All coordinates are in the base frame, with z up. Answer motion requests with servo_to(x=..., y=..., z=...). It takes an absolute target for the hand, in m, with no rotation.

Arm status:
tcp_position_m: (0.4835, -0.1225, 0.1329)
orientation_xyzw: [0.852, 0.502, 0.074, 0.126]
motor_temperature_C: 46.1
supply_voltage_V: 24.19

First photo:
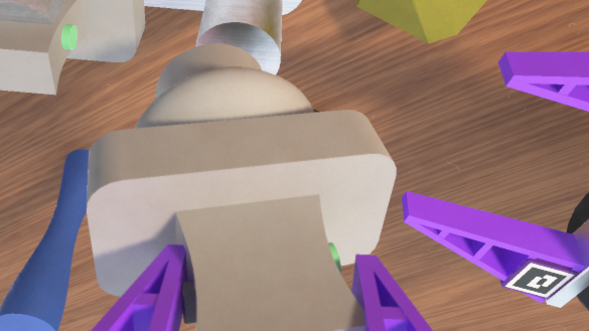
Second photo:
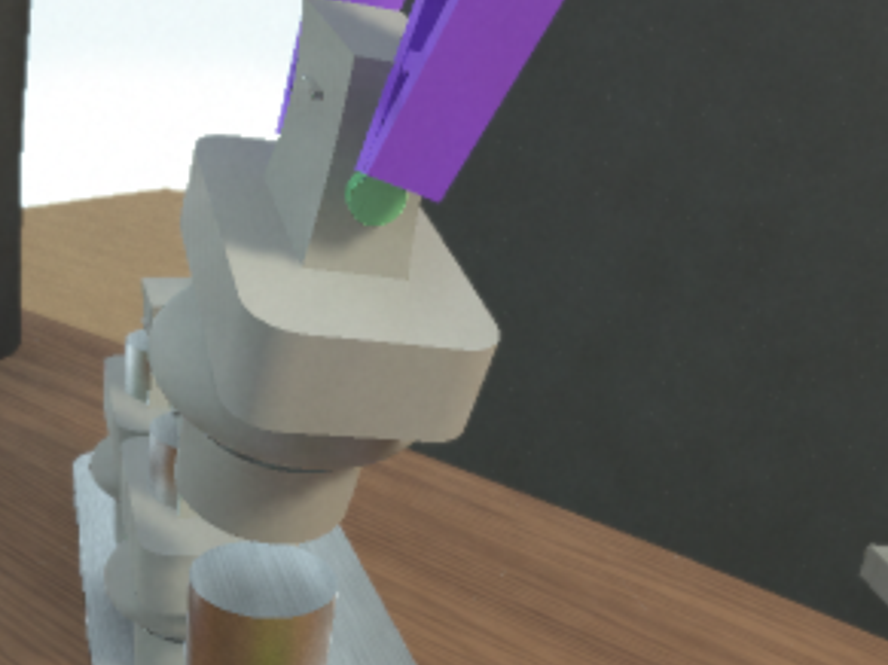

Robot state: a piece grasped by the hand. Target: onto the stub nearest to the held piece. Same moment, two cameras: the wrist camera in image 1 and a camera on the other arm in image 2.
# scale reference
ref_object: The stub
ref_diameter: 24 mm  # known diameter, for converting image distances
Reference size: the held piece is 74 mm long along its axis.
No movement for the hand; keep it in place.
servo_to(x=0.4835, y=-0.1225, z=0.1329)
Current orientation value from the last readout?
[0.852, 0.502, 0.074, 0.126]
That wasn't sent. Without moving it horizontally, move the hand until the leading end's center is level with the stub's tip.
servo_to(x=0.4835, y=-0.1225, z=0.1188)
